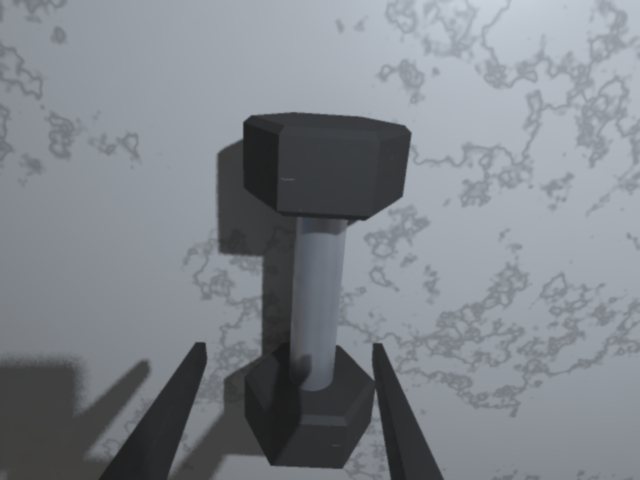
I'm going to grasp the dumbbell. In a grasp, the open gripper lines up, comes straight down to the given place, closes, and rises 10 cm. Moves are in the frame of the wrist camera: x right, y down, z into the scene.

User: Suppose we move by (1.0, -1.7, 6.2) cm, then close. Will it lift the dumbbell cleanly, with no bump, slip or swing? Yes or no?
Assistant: Yes

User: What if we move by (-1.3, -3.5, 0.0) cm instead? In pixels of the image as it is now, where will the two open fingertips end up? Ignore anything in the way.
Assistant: (172, 254) and (337, 255)

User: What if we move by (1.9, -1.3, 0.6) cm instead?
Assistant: (260, 311) and (419, 312)

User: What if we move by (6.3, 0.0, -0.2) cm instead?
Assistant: (378, 352) and (546, 353)

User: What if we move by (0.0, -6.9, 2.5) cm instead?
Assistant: (222, 174) and (364, 175)
